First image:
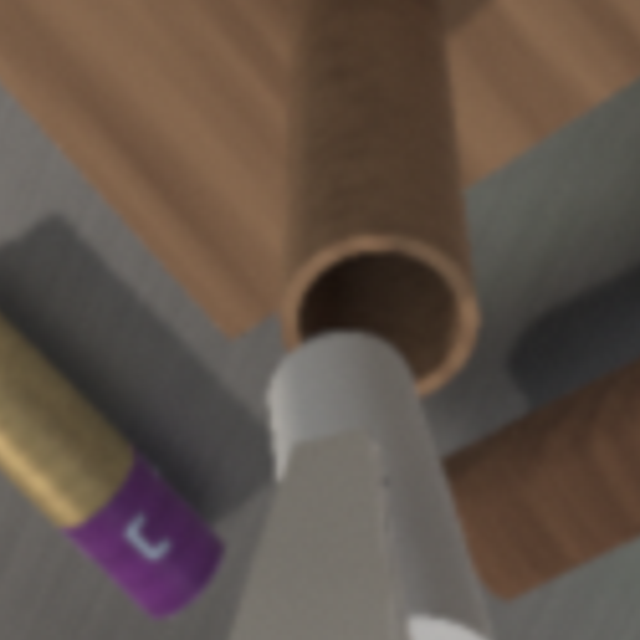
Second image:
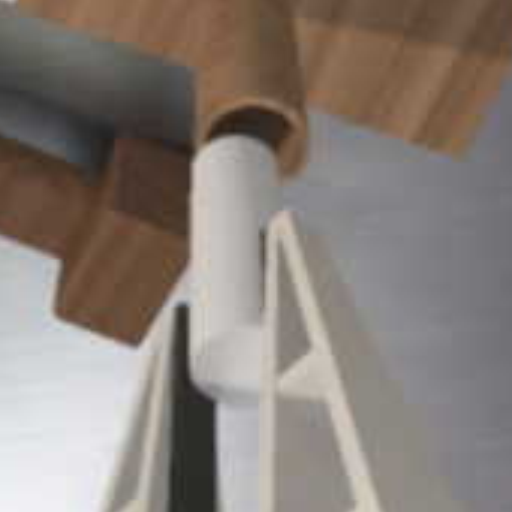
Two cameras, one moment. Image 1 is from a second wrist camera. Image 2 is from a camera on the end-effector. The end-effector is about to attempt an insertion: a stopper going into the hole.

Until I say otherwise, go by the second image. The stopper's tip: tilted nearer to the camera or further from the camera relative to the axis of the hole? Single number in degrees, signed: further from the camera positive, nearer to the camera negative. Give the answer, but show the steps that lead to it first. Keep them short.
Tip at (234, 169)
20 mm back along its center line: (244, 293)
If it were straight, that would be at (238, 275)
The difference has a component of 19.3 px further from the camera
At about 7.69 px/mm, that's 19.3 / 7.69 = 2.5 mm
Its tail end leans asin(2.5 / 20) = 7° that way, so its tip points nearer to the camera
So: -7
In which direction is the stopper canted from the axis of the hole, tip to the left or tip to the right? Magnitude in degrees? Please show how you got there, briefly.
Tip at (234, 169)
20 mm back along its center line: (244, 293)
If it were straight, that would be at (238, 275)
The difference has a component of 5.1 px to the right
At about 9.41 px/mm, that's 5.1 / 9.41 = 0.5 mm
Its tail end leans asin(0.5 / 20) = 1° that way, so its tip points to the left
So: left, 1 degree
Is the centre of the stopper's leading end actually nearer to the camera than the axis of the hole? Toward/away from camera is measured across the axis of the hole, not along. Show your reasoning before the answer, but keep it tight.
The second image: tip at (234, 169), hole at (252, 147)
The first image: tip at (341, 392), hole at (379, 321)
Let g be the gap along the axis, d the offset away from the second image's camera, and s the offset to the right in the second image
s ≈ -2.3 mm
In the second image it looks 2.5 mm out along the axis: 0.54 g + 0.84 d + 0.01 s = 2.5
In the first image it looks -2.9 mm across the axis (right is positive): 0.85 d + 0.53 s = -2.9
Solving: g = 7.7 mm, d = -2.0 mm
So: yes
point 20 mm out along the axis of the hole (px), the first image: (385, 485)
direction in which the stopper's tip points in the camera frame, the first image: [-0.12, -0.42, 0.90]
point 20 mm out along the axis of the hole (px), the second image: (257, 245)
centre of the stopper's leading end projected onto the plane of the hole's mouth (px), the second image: (233, 134)
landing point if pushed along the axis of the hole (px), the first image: (340, 333)
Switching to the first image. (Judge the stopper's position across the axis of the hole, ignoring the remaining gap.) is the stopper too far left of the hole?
yes
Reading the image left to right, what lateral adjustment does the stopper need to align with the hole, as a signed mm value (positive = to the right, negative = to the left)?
+2.9 mm
